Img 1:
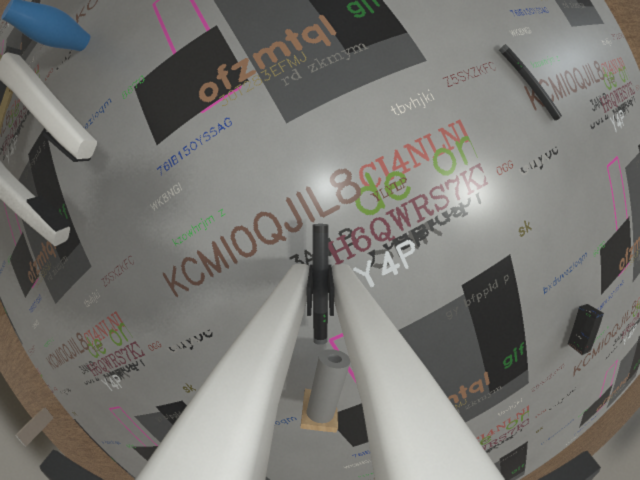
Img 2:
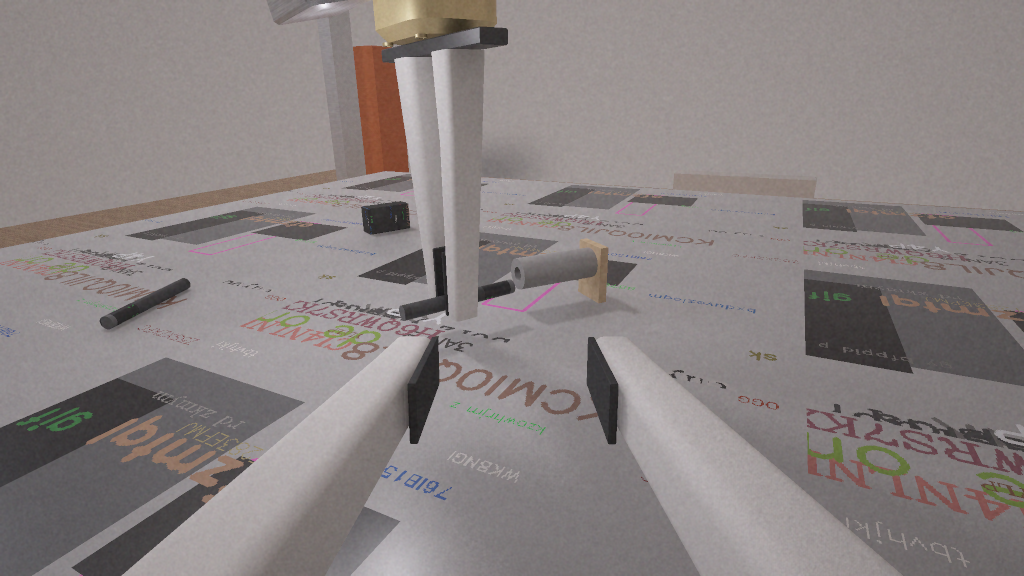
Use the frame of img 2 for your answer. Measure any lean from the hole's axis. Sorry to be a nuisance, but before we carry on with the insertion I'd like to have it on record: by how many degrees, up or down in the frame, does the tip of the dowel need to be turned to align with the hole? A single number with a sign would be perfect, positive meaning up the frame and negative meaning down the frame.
-3°
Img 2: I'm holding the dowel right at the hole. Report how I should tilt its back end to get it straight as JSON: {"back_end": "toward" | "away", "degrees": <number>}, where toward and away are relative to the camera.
{"back_end": "away", "degrees": 9}
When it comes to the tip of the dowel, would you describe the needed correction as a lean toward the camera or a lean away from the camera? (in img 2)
Toward
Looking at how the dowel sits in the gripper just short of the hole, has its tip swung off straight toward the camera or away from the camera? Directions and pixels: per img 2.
Its tip has swung 9° away from the camera.
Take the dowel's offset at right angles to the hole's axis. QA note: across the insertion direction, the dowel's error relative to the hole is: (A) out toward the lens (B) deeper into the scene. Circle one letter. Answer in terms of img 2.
A
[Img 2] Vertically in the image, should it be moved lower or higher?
Higher
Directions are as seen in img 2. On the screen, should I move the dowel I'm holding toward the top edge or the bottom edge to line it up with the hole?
top
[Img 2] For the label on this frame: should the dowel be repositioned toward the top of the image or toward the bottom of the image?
Top
